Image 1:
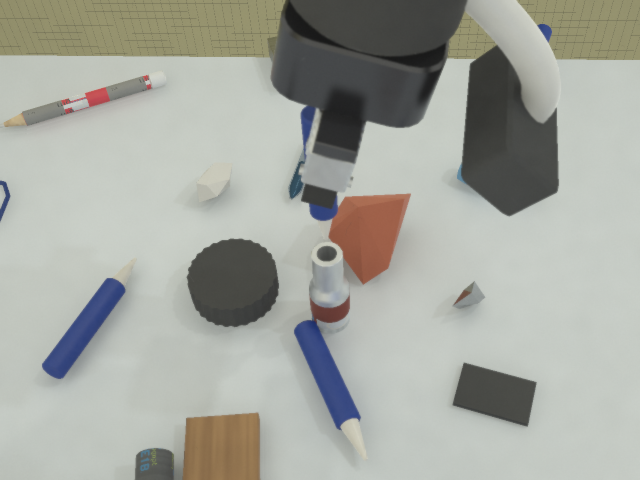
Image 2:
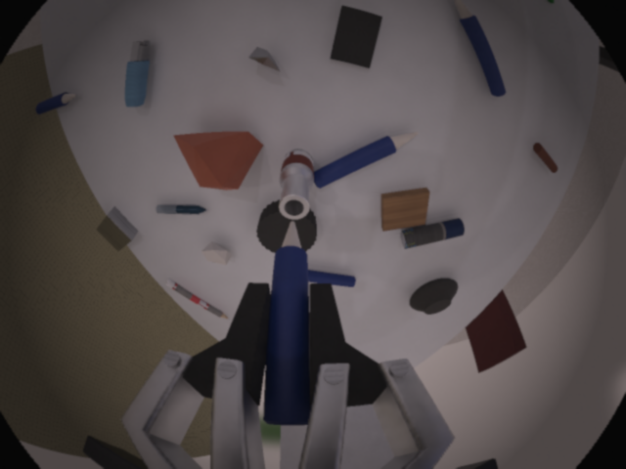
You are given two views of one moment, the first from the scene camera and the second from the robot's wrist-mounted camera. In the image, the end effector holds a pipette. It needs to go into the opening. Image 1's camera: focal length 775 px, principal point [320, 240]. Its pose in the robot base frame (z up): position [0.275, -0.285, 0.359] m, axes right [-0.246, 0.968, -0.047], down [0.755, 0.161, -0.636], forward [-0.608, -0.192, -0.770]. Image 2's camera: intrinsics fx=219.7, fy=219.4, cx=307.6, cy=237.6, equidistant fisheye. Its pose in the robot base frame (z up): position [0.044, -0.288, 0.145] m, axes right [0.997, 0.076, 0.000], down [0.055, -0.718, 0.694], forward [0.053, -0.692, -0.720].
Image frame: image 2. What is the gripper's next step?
It's lined up and straight, so slide it straight in.
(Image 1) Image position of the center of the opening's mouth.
[326, 253]
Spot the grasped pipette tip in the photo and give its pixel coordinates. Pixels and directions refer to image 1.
[325, 238]
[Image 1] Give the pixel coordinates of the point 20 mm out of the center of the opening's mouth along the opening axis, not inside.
[325, 228]
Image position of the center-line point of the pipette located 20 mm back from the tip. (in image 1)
[323, 212]
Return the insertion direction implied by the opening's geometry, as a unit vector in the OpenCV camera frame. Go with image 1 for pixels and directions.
[0.05, 0.64, 0.77]
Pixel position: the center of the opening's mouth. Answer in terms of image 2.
[294, 207]
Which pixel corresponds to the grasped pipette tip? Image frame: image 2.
[292, 222]
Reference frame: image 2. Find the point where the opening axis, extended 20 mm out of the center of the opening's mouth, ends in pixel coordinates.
[291, 234]
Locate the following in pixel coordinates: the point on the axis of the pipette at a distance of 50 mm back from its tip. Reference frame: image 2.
[289, 321]
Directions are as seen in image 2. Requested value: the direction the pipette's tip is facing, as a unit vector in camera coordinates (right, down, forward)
[-0.02, -0.69, 0.72]
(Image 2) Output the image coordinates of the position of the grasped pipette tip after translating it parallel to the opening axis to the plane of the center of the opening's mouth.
[293, 207]
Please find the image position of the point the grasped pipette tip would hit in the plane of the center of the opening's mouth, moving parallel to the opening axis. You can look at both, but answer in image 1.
[326, 253]
